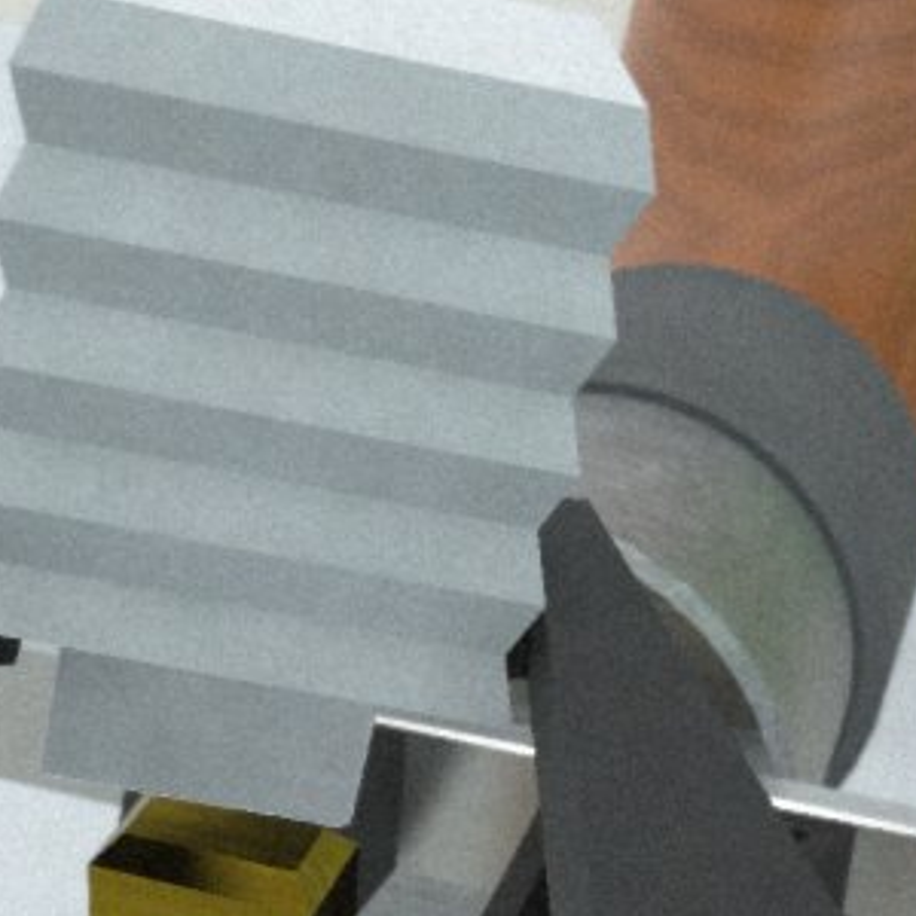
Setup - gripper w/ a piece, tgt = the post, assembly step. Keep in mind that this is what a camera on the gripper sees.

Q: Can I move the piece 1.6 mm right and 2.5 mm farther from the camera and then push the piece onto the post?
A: Not yet. That move goes the wrong way. Tilt the piece's rear end 10.2° left and 2.8° closer to the camera, pivoting on its lower end. Roll it 19.2° clockwise, as seen from its rear end. Move the piece 1.6 mm right and 2.5 mm closer to the camera. Then guide it straight on.

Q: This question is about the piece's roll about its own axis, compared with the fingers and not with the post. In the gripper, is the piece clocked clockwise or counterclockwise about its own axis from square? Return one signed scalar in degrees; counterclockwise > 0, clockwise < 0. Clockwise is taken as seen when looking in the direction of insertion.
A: 0.3
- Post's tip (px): (224, 830)
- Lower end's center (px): (201, 753)
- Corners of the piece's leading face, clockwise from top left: (63, 680), (350, 733), (350, 832), (38, 776)
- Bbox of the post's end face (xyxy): [123, 790, 324, 872]
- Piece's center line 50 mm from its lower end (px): (339, 61)
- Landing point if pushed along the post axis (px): (202, 811)
